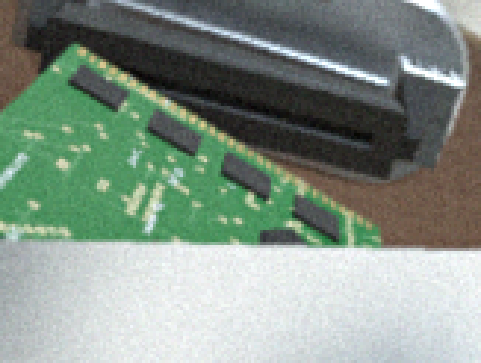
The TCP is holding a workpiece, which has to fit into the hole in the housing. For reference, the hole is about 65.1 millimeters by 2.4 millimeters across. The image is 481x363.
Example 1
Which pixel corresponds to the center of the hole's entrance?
[228, 102]
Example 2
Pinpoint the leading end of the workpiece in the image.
[230, 142]
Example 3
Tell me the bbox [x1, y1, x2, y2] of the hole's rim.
[75, 56, 371, 145]
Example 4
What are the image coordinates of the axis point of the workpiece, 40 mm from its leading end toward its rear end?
[207, 232]
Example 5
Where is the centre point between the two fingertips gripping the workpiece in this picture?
[220, 246]
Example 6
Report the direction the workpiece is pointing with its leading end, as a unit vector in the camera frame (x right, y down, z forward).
[0.00, -0.40, 0.91]
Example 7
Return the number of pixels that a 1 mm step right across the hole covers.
4.7
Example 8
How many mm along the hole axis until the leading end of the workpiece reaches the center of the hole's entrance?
Can't tell exactly when looking along the axis: probably 24 to 45 mm. A side view would settle it.
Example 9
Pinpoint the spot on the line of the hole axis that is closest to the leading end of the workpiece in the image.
[231, 142]
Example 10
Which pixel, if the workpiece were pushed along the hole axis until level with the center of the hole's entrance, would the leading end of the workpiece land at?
[227, 102]
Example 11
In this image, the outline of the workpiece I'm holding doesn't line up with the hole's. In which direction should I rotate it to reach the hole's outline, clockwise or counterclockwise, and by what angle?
Counterclockwise, 16°.
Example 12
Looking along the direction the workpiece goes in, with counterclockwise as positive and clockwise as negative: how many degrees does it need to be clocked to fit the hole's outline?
16°
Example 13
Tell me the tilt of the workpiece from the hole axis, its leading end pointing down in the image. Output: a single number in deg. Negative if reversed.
-2
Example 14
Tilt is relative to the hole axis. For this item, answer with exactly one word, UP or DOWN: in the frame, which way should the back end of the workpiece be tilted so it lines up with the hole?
UP
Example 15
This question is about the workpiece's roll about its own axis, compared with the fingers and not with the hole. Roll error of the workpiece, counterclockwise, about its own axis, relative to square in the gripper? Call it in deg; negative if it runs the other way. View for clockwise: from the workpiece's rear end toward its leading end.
-31
